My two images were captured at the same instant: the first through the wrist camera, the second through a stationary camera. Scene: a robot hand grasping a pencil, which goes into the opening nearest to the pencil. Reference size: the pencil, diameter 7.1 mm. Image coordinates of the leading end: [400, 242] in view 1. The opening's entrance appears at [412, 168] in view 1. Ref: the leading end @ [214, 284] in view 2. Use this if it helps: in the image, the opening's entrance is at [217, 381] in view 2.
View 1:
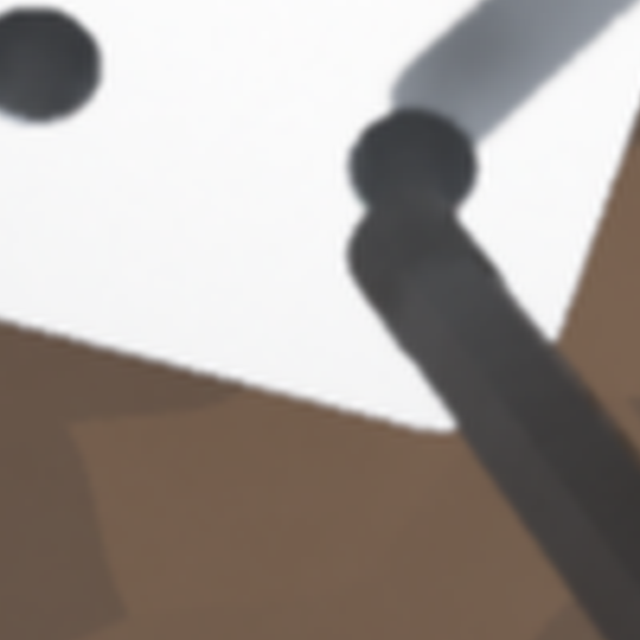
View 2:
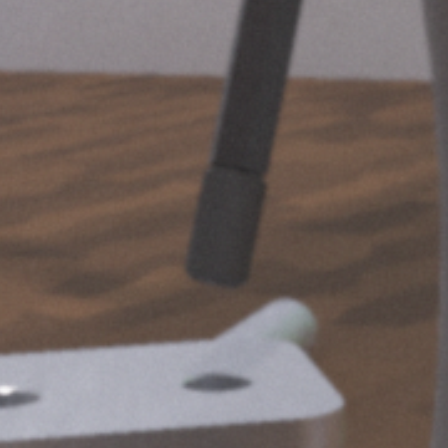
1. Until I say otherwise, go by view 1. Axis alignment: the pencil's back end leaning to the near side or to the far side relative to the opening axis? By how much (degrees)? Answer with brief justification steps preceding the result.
Leading end at [400, 242]
30 mm back along its center line: [535, 424]
If it were straight, that would be at [340, 508]
The difference has a component of 96.9 px to the near side
At about 17.21 px/mm, that's 96.9 / 17.21 = 5.6 mm
Its back end leans asin(5.6 / 30) = 11° that way, so its leading end points to the far side
So: 11 deg to the near side
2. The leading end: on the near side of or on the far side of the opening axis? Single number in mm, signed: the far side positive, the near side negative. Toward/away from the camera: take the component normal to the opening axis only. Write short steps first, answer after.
View 1: leading end at [400, 242], opening at [412, 168]
View 2: leading end at [214, 284], opening at [217, 381]
Let g be the gap along the axis, d the offset away from view 1's camera, and s the offset to the right in view 1
s ≈ 0.3 mm
In view 1 it looks 4.3 mm out along the axis: 0.45 g + 0.89 d = 4.3
In view 2 it looks 10.6 mm out along the axis: 0.97 g - 0.25 d + 0.06 s = 10.6
Solving: g = 10.8 mm, d = -0.6 mm
So: -0.6
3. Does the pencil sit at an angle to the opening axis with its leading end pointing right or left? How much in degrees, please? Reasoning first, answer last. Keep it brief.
Leading end at [400, 242]
30 mm back along its center line: [535, 424]
If it were straight, that would be at [340, 508]
The difference has a component of 171.7 px right
At about 19.29 px/mm, that's 171.7 / 19.29 = 8.9 mm
Its back end leans asin(8.9 / 30) = 17° that way, so its leading end points left
So: 17 deg left
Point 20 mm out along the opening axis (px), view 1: [376, 325]
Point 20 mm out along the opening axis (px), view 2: [208, 201]
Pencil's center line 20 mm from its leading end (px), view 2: [250, 106]
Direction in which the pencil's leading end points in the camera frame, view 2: [-0.21, 0.97, -0.11]
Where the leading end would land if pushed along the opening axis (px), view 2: [218, 380]
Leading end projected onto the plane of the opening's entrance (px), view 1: [419, 161]
